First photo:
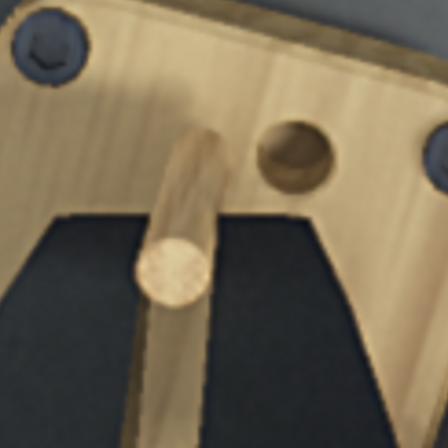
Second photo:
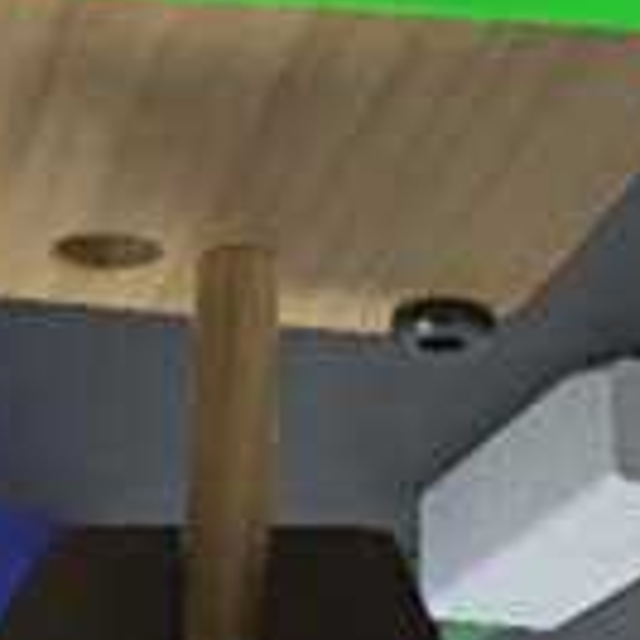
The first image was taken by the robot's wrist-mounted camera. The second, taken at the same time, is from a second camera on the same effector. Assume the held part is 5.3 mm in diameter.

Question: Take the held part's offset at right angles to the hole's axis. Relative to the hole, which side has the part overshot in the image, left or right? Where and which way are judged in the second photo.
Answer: Right

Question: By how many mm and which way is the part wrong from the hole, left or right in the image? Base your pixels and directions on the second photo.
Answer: 8.1 mm right
